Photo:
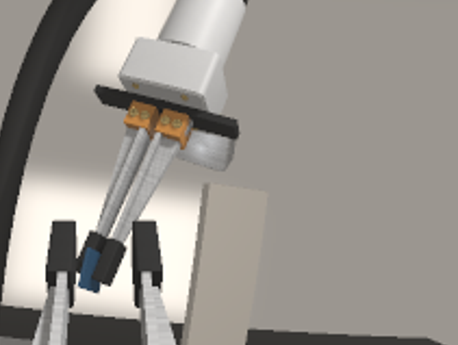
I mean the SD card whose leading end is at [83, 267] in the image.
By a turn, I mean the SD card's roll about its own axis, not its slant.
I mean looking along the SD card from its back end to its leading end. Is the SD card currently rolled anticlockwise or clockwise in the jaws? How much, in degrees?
10 degrees clockwise
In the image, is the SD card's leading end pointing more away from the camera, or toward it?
Toward
